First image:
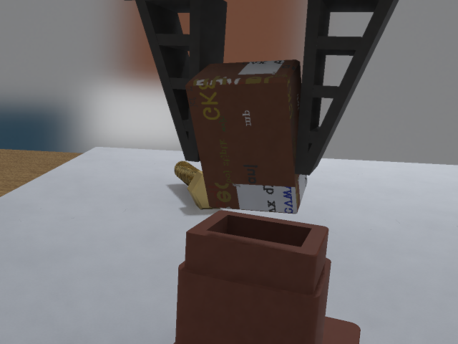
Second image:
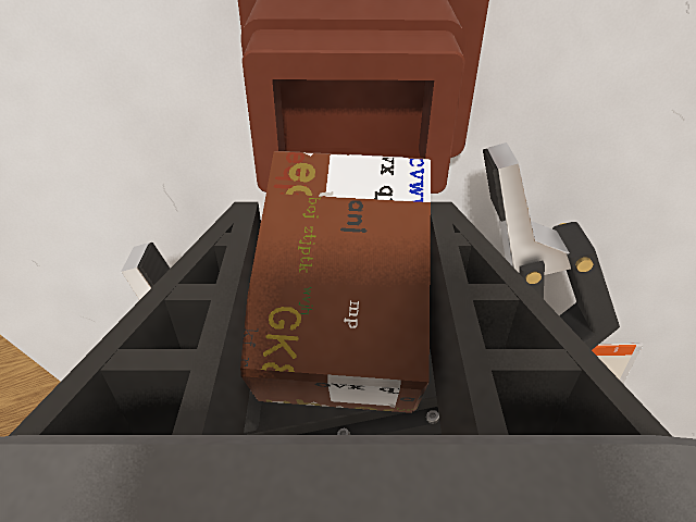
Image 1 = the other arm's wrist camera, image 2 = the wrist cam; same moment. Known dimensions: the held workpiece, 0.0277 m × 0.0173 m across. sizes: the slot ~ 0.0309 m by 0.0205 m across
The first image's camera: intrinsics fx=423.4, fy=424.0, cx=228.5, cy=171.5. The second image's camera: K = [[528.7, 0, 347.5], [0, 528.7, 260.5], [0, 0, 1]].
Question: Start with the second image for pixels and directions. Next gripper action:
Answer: Tilt the held workpiece's back end 5° to the right and 22° toward the viewer, pivoting on its leading end. Move the held workpiece 4.5 mm toward the viewer. Then slide it straight in.
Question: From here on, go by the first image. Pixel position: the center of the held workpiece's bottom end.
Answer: (259, 196)
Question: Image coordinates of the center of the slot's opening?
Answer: (260, 229)
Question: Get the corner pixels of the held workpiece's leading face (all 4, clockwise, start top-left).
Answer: (229, 181), (304, 185), (294, 213), (213, 207)
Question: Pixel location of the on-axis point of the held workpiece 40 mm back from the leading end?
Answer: (243, 74)
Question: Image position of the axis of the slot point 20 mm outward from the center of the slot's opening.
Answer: (265, 170)
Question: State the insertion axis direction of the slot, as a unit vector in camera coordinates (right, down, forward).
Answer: [-0.06, 0.98, 0.18]
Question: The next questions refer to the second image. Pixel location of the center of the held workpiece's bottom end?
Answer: (352, 180)
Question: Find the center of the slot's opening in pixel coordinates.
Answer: (352, 129)
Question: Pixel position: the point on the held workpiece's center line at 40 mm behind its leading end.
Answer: (333, 388)
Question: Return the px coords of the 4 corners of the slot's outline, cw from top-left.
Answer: (272, 79), (434, 80), (423, 173), (280, 172)
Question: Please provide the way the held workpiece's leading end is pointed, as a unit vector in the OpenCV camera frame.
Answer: [0.08, -0.88, 0.46]
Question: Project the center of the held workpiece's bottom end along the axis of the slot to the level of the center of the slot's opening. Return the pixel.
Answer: (352, 149)
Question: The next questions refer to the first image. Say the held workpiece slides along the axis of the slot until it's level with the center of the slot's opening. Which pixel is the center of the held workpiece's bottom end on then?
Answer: (256, 233)
